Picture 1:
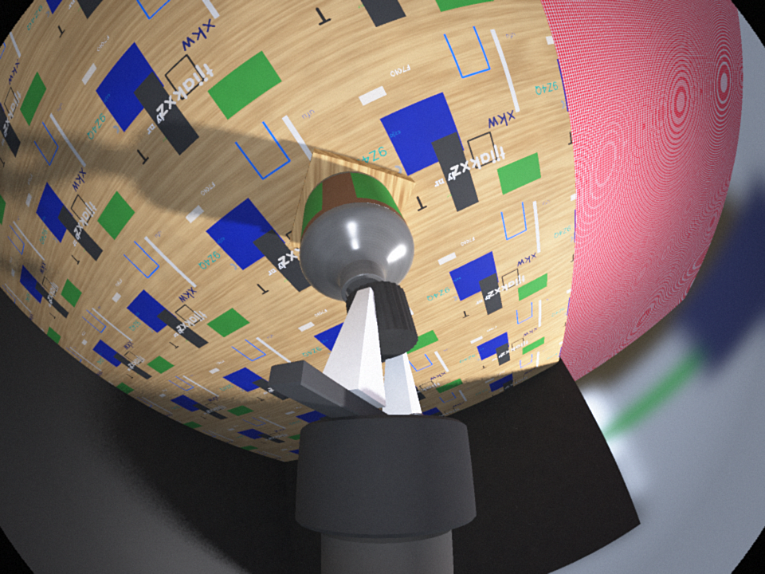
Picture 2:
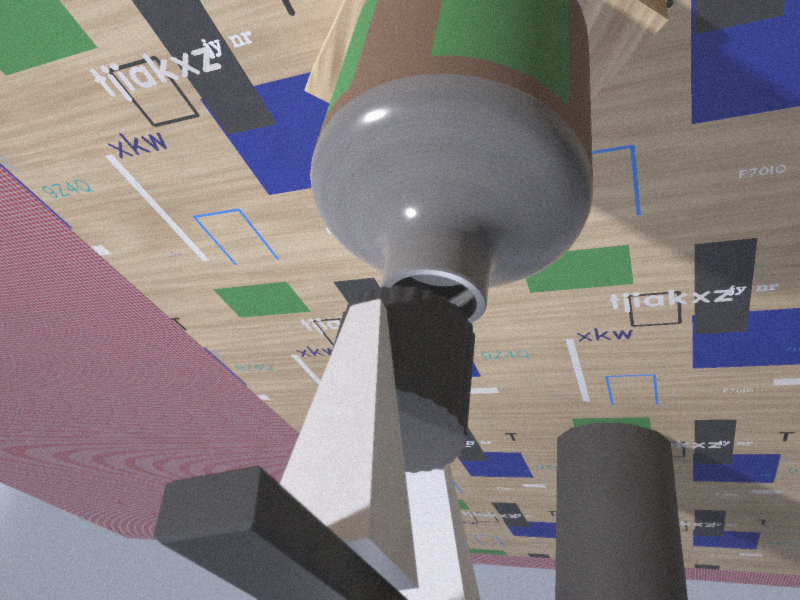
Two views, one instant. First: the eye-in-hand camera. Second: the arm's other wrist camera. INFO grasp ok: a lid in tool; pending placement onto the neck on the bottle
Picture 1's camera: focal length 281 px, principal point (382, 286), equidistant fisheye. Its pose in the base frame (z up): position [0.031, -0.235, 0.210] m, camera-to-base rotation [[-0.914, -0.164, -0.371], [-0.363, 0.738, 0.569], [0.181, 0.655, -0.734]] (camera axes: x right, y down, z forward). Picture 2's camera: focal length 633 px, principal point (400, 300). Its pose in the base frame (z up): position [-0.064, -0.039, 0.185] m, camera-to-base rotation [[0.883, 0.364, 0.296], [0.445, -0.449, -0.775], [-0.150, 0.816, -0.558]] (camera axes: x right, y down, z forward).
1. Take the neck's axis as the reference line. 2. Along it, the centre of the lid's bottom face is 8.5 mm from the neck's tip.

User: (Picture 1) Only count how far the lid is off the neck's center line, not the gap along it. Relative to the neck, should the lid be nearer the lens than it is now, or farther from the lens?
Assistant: Farther
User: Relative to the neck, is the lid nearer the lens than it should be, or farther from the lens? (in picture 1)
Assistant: Nearer
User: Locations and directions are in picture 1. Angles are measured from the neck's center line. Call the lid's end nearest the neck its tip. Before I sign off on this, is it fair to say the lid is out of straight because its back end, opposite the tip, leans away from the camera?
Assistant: Yes
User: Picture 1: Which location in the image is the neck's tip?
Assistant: (364, 292)
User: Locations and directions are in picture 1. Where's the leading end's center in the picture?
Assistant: (375, 300)
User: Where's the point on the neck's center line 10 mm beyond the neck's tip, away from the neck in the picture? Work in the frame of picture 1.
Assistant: (367, 306)
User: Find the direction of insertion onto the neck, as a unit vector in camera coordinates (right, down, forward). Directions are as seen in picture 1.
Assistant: [-0.18, -0.65, 0.73]
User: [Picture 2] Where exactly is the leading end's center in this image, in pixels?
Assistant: (407, 333)
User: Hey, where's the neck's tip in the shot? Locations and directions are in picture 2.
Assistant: (432, 301)
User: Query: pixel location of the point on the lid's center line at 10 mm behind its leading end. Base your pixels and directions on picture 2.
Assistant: (400, 369)
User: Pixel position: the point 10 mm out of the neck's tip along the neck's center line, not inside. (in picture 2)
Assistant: (426, 339)
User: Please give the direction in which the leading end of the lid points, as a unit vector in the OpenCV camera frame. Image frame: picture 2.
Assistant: [0.15, -0.71, 0.69]
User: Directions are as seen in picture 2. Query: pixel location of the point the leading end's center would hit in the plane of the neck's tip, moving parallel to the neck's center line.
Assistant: (412, 302)
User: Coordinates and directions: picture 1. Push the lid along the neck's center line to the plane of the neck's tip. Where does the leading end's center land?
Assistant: (372, 289)
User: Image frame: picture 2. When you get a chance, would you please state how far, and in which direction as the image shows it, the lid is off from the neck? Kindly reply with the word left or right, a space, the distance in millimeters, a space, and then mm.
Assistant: left 4.4 mm
